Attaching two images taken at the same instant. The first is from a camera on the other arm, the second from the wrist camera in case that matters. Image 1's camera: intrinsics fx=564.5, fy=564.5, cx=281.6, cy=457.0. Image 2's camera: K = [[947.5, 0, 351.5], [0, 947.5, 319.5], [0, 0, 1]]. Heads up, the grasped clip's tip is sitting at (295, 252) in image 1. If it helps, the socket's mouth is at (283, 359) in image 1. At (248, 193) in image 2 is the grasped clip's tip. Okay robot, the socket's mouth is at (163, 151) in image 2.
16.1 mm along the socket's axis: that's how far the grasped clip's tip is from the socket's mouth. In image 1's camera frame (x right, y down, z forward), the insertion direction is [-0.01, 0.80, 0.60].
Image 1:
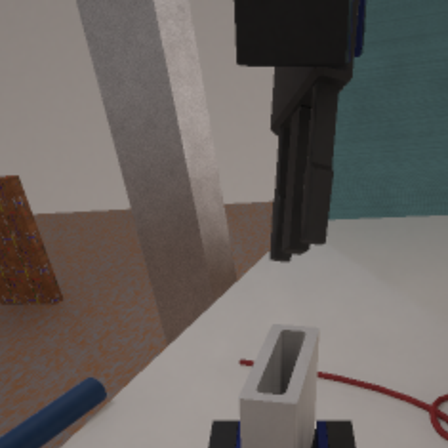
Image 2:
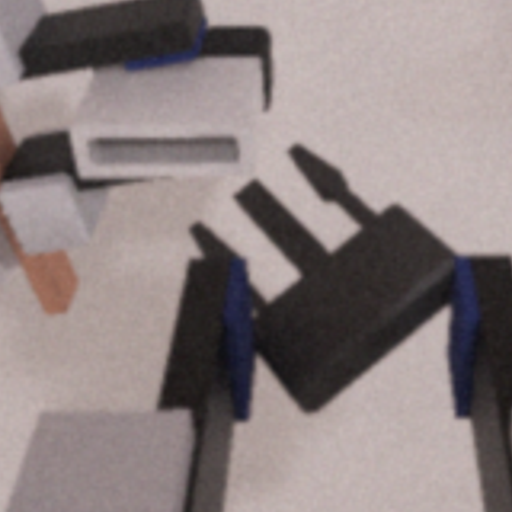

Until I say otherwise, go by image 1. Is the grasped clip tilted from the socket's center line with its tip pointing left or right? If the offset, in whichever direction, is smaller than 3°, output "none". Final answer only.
left
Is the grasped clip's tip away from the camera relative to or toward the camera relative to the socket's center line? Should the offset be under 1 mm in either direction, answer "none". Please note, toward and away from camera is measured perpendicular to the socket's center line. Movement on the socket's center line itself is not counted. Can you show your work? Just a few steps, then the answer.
Image 1: tip at (295, 252), socket at (283, 359)
Image 2: tip at (248, 193), socket at (163, 151)
Let g be the gap along the axis, d the offset away from image 1's camera, and s the offset to the right in image 1
s ≈ 2.2 mm
In image 1 it looks 21.9 mm out along the axis: 0.89 g + 0.46 d = 21.9
In image 2 it looks 15.4 mm across the axis (right is positive): 0.86 d + 0.5 s = 15.4
Solving: g = 16.0 mm, d = 16.6 mm
=> away
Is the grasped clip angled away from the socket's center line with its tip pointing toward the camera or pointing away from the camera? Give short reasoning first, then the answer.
If it were straight, the grasped clip would be seen about 73° from end-on
It's seen about 101° from end-on
Its tail end leans 101 - 73 = 28° away from the camera, so its tip points toward the camera
=> toward
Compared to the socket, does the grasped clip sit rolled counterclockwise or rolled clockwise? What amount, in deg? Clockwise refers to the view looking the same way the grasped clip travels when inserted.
counterclockwise, 26°
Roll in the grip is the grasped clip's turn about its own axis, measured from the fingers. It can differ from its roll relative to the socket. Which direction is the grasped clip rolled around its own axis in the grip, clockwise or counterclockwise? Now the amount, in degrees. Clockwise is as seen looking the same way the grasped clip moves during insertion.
counterclockwise, 26°
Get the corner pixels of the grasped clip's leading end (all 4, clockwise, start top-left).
(269, 260), (304, 239), (326, 242), (287, 262)
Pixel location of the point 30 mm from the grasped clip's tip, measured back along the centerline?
(307, 95)
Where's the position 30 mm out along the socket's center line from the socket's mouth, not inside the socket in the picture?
(284, 199)
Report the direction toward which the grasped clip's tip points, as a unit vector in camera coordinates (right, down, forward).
[-0.08, 0.99, 0.15]
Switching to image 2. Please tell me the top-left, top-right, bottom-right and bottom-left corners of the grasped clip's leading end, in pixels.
(186, 229), (297, 141), (309, 159), (200, 245)
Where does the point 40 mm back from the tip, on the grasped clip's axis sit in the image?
(368, 320)
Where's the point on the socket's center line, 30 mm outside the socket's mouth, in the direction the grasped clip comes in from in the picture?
(137, 244)
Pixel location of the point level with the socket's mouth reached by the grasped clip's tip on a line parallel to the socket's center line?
(254, 147)
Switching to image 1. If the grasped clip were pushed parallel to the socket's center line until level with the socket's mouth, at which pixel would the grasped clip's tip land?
(293, 325)
